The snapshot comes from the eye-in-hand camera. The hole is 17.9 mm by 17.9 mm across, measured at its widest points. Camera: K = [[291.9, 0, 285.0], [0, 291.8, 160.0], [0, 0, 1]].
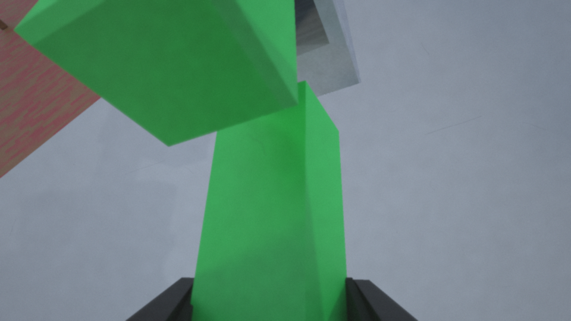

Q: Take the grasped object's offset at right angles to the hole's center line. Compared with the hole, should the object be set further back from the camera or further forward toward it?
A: Further forward
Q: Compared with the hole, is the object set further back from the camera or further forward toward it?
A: Further back
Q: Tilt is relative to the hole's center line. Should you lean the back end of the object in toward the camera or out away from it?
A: toward
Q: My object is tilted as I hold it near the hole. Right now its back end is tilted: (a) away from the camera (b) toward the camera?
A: a
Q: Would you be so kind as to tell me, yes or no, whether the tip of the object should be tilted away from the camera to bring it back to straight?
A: Yes
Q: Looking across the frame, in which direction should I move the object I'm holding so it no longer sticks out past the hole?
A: To the left.
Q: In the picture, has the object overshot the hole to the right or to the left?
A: It has overshot to the right.
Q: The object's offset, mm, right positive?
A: 1.0 mm
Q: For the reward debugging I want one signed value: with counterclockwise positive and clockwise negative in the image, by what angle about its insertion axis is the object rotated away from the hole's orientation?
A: 2°
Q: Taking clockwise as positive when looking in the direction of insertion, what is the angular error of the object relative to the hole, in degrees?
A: -2°
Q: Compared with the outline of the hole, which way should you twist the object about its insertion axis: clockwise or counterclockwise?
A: Twist it clockwise.
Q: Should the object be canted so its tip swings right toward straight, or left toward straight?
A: Left
